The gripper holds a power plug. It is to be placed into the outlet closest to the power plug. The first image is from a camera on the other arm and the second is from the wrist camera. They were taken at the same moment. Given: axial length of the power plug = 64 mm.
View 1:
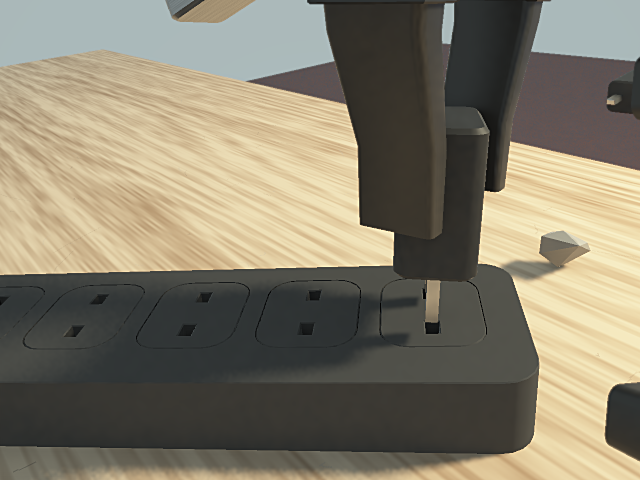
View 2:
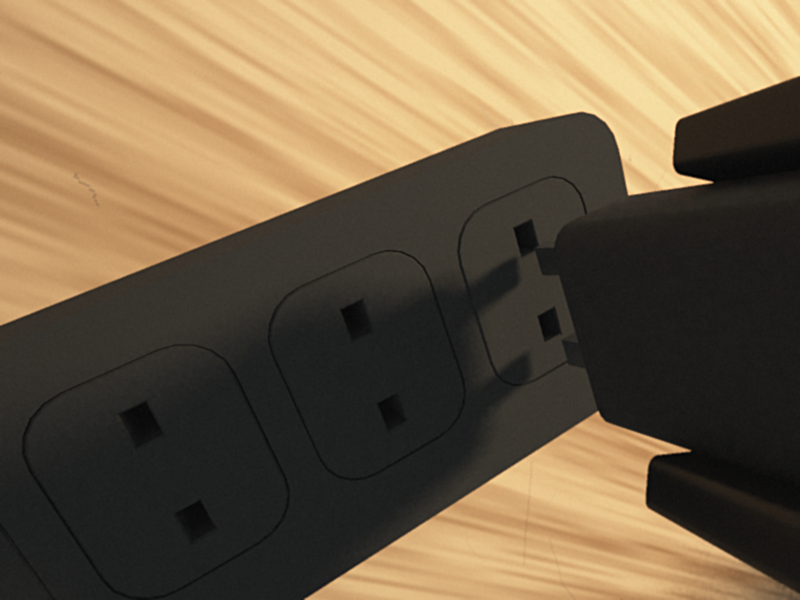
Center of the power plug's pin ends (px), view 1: (430, 303)
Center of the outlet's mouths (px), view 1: (430, 309)
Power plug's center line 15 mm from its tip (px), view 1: (433, 263)
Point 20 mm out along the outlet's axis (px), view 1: (430, 259)
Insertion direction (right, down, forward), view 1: [0.09, 0.90, 0.43]
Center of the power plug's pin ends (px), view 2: (556, 304)
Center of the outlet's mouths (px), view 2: (538, 283)
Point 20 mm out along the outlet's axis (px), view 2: (602, 297)
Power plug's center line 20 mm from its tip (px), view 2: (628, 310)
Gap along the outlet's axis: 5.0 mm
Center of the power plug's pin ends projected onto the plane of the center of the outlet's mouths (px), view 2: (542, 300)
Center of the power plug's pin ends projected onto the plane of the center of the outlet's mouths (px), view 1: (430, 316)

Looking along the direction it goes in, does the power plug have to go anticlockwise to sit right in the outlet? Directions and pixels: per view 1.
Yes

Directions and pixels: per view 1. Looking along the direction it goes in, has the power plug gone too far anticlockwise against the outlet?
No

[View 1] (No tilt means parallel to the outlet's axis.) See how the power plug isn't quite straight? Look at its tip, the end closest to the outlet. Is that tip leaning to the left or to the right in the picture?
Left

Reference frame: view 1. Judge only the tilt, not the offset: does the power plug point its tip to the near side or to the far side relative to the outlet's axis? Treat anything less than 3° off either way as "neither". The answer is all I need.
Near side

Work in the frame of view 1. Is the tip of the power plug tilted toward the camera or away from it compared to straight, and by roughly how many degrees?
Toward the camera, 5.5°

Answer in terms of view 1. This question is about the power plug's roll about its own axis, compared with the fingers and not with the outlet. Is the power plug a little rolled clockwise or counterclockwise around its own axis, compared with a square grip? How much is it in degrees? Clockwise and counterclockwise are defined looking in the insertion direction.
25.6° counterclockwise

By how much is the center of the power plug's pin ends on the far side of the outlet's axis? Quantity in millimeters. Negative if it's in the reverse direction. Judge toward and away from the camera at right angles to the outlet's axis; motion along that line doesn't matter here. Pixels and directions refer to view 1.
-4.3

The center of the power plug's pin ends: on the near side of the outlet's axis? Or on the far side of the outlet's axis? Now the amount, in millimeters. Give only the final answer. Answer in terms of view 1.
4.3 mm to the near side
